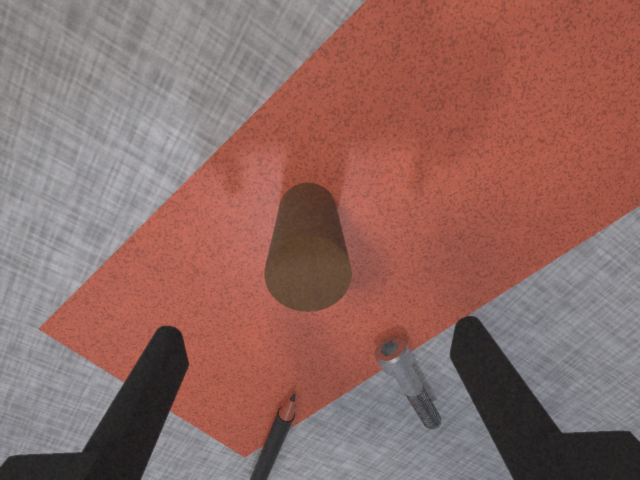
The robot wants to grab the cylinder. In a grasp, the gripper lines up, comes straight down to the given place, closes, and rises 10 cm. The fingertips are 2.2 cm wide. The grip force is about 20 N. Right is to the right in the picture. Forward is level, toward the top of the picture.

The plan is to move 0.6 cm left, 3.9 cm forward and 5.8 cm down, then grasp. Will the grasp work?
No

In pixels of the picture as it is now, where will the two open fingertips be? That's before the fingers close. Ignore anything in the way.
(200, 196) and (405, 192)

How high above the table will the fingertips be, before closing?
4.3 cm

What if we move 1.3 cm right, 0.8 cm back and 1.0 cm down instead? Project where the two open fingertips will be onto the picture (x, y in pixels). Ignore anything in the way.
(230, 343) and (467, 335)

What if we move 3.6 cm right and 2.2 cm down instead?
(289, 307) and (512, 300)

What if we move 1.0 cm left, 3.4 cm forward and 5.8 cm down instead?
(193, 206) and (396, 202)

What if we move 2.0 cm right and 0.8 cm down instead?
(244, 329) and (490, 322)

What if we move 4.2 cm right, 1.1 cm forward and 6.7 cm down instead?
(303, 241) and (482, 236)

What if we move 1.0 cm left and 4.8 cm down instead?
(199, 278) and (395, 273)

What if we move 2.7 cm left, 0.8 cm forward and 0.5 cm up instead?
(98, 340) and (382, 331)

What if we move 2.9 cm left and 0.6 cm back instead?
(111, 361) and (372, 352)
